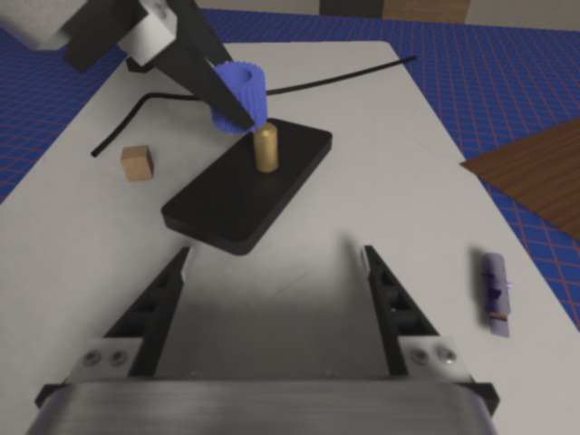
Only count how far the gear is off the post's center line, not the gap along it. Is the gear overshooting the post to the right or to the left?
left
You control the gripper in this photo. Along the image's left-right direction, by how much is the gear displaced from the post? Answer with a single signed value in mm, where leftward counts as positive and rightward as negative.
+12.7 mm
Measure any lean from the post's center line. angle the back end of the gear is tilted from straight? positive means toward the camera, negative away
+8.1°
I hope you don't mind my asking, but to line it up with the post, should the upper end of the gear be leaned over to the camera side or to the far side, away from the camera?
Far side
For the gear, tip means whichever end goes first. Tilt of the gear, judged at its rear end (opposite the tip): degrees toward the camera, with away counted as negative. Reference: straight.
8.1°
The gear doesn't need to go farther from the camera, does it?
Yes, it does.
